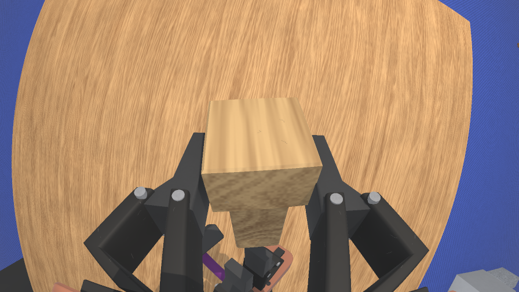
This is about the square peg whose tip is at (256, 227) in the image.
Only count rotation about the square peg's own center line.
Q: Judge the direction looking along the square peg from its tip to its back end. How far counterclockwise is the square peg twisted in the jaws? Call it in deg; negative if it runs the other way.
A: -6

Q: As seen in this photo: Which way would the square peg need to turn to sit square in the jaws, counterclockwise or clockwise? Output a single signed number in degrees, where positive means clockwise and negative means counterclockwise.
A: 6

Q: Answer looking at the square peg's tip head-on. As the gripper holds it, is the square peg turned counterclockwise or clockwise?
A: clockwise

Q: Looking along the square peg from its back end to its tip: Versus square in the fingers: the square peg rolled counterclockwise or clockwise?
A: counterclockwise
